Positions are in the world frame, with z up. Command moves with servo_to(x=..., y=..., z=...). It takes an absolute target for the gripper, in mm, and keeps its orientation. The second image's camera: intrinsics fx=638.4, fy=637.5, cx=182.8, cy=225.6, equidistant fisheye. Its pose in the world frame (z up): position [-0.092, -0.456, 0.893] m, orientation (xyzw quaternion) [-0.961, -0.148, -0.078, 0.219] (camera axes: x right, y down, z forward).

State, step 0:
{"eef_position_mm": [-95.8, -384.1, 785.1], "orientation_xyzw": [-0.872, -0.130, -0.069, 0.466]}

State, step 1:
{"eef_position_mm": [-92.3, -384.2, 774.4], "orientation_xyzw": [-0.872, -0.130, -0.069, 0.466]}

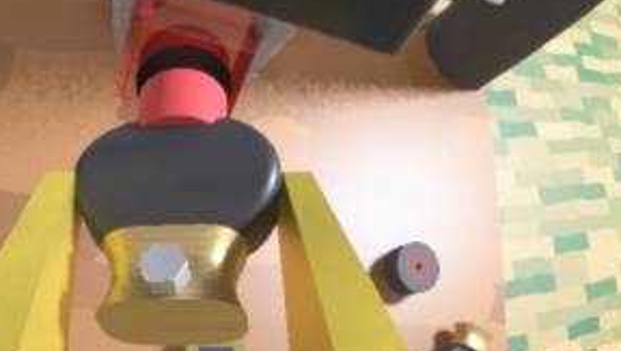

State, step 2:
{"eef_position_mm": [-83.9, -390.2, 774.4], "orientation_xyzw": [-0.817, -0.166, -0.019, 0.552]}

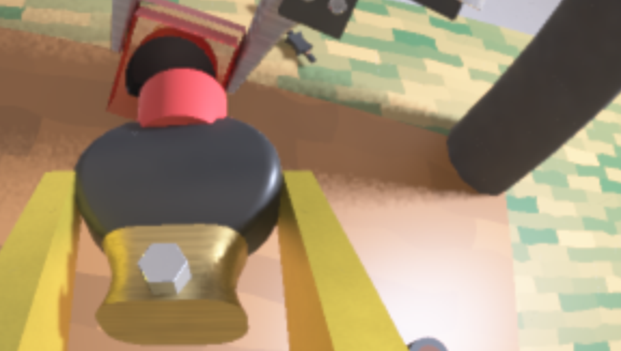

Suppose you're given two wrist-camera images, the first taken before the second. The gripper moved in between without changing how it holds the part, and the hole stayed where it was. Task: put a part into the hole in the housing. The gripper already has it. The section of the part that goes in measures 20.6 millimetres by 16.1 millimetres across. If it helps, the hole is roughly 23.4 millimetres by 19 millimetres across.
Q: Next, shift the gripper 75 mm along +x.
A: servo_to(x=-8.9, y=-390.2, z=774.4)

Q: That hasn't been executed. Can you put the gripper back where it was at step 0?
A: servo_to(x=-95.8, y=-384.1, z=785.1)
